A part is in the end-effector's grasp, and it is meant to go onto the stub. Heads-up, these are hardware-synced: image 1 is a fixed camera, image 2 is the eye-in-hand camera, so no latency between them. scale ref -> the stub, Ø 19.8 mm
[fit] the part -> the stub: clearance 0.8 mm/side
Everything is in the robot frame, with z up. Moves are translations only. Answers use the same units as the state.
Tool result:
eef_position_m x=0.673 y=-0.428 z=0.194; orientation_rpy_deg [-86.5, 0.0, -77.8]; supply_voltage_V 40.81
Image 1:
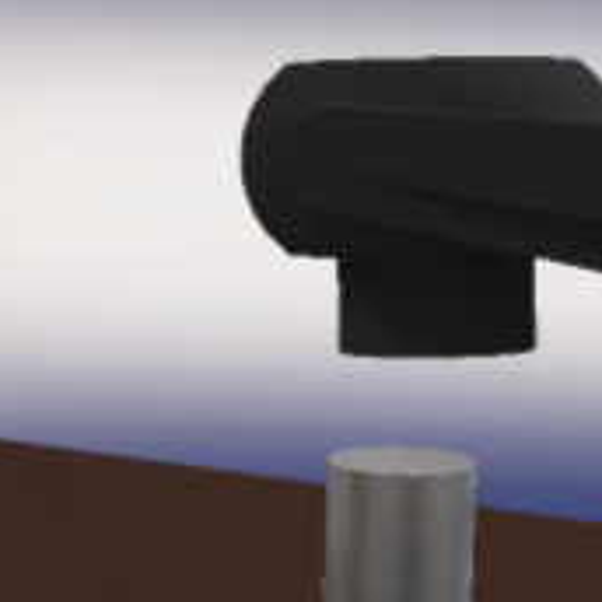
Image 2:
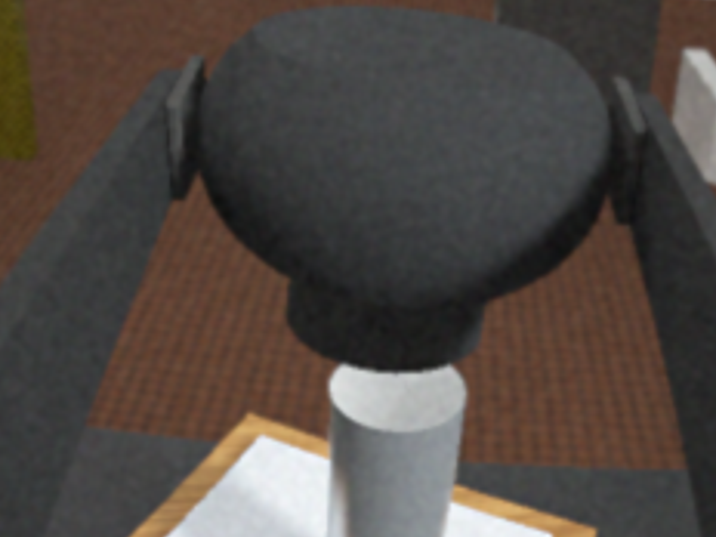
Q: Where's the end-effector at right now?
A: x=0.673 y=-0.428 z=0.194
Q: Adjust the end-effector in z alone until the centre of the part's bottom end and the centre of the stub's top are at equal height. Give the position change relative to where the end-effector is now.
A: x=0.000 y=0.000 z=-0.016
